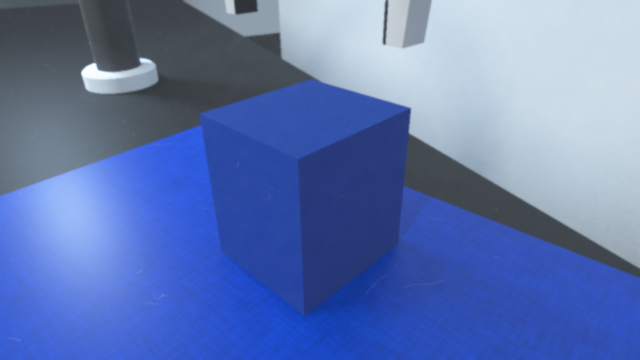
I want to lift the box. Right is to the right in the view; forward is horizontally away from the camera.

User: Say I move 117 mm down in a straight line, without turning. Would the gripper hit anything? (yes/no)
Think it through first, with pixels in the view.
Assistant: Path of the gripper's tip: (309, 25) to (313, 225)
Height above the table: 133 mm to 16 mm
Nothing is in the way.
Answer: no
